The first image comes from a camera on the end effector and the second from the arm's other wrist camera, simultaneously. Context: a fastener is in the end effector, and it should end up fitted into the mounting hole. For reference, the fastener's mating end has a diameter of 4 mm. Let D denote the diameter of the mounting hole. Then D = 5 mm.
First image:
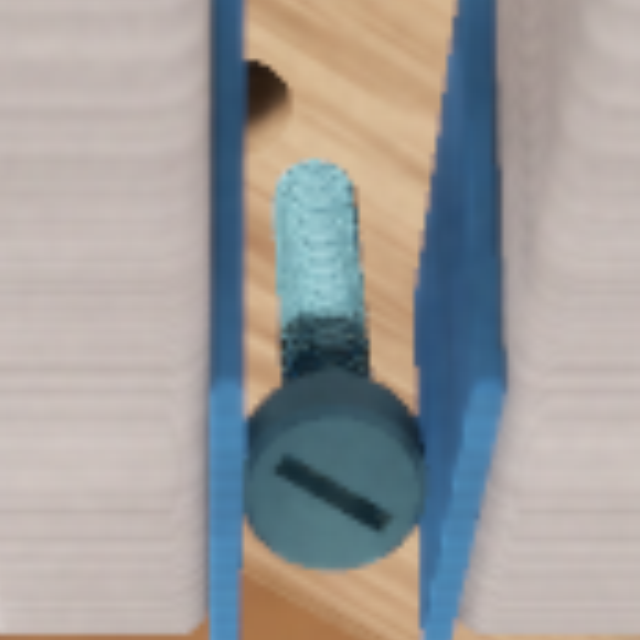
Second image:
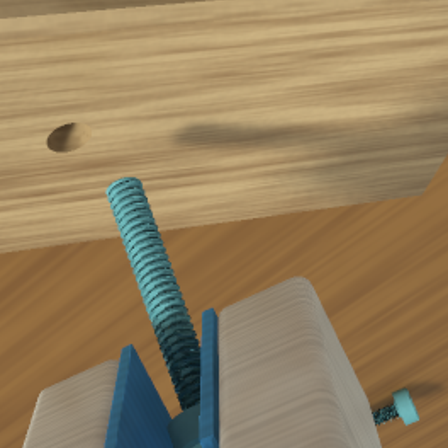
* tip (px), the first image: (314, 195)
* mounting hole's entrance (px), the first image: (241, 107)
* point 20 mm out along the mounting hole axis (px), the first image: (244, 260)
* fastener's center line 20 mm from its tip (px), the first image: (326, 379)
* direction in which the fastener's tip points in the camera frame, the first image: [0.00, -0.47, 0.88]
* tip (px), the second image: (123, 186)
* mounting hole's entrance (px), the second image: (69, 137)
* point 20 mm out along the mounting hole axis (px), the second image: (121, 294)
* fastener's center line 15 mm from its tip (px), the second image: (166, 309)
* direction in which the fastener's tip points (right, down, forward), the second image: [-0.28, -0.84, 0.47]
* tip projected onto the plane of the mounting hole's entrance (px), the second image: (104, 131)
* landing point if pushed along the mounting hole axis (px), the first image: (310, 141)

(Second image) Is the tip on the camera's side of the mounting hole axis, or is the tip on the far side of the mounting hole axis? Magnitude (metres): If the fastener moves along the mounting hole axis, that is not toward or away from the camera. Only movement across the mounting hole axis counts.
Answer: 0.001 m to the far side

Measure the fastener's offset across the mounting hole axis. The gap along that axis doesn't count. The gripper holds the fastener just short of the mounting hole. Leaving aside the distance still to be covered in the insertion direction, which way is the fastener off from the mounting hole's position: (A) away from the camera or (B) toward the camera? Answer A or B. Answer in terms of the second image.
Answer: A

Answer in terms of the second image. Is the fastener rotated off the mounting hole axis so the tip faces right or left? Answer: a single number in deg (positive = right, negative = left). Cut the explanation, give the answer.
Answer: 0

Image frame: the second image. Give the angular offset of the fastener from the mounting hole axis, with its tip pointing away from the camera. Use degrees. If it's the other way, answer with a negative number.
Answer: -2

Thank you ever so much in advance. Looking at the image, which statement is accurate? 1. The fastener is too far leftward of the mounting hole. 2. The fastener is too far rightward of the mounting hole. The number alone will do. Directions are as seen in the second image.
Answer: 2

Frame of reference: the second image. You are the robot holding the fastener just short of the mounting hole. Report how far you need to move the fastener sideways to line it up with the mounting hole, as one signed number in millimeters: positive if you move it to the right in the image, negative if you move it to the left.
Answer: -4 mm
